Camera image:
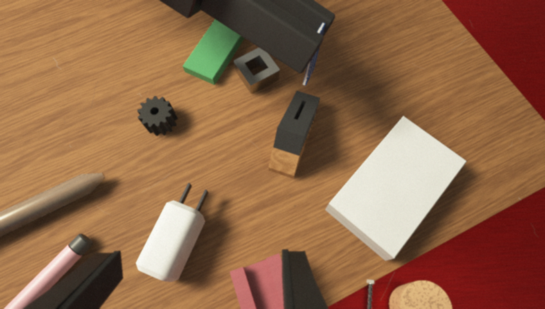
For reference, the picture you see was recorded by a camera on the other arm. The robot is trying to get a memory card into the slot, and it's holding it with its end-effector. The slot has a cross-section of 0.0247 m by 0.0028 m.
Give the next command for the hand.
It's lined up and straight, so push it straight in.
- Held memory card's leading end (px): (308, 76)
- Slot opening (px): (300, 109)
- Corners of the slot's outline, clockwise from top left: (302, 100), (306, 101), (297, 119), (293, 118)
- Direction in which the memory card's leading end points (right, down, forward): [-0.15, 0.73, 0.66]
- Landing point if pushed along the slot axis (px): (300, 109)
